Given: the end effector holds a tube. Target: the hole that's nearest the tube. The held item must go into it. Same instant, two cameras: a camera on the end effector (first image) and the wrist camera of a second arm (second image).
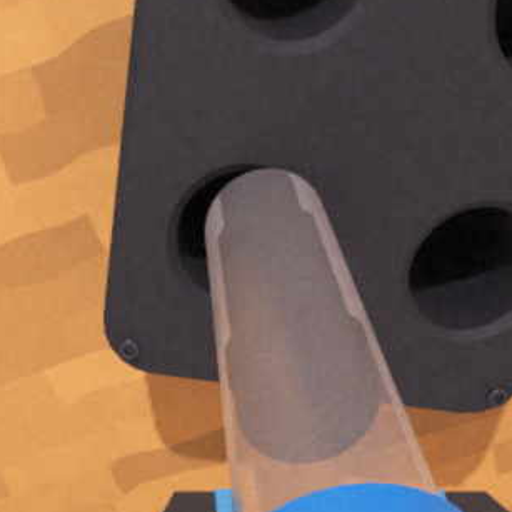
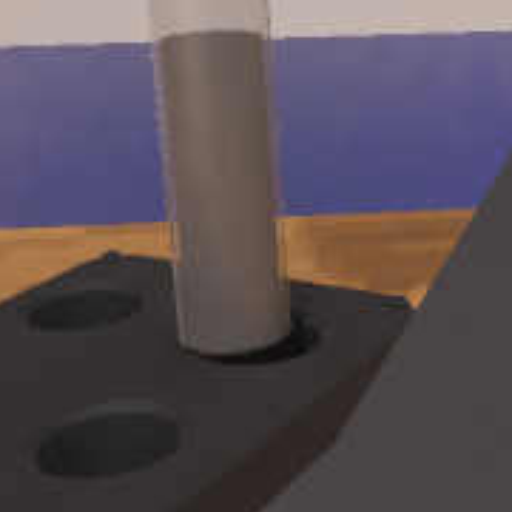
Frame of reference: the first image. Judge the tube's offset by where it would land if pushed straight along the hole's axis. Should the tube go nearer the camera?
No
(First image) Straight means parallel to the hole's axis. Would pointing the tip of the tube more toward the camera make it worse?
Yes
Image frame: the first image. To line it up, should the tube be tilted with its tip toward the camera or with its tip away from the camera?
Tilt it 2° with its tip away from the camera.
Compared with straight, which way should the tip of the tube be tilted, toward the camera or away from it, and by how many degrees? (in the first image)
Away from the camera, 2°
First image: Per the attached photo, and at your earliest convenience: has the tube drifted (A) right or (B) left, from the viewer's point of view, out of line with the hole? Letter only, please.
A
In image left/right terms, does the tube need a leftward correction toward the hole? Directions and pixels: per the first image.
Yes
